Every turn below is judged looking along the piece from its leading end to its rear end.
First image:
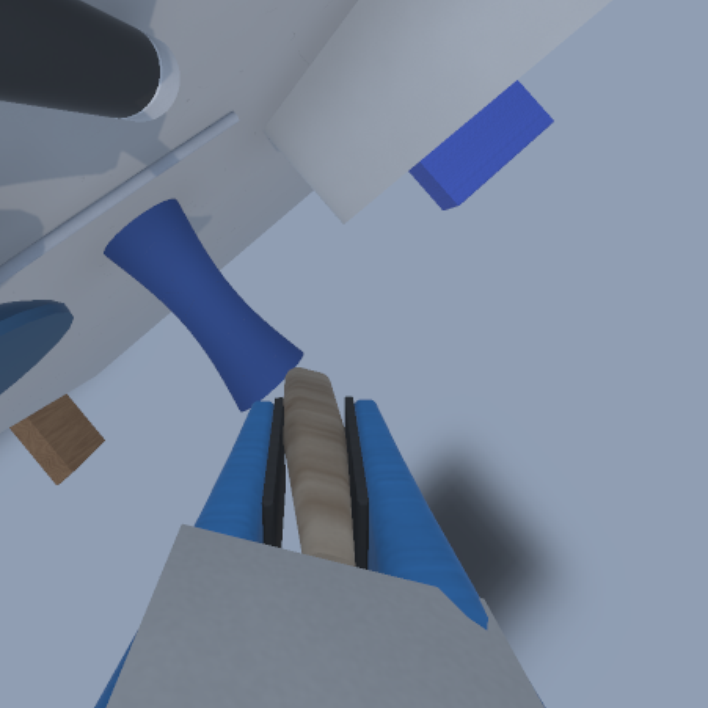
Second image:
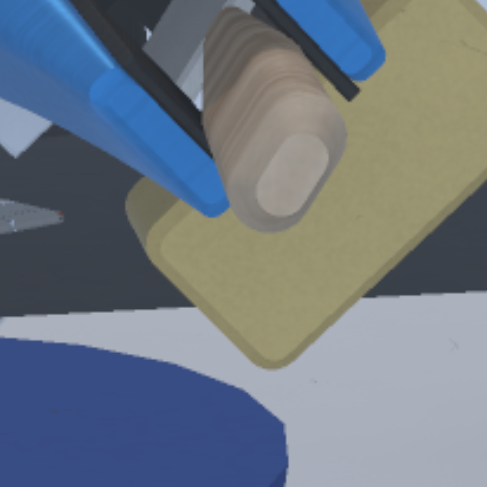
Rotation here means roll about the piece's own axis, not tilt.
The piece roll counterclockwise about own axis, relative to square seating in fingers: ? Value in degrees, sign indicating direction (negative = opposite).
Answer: 15

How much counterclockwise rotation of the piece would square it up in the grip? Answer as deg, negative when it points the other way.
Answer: -15
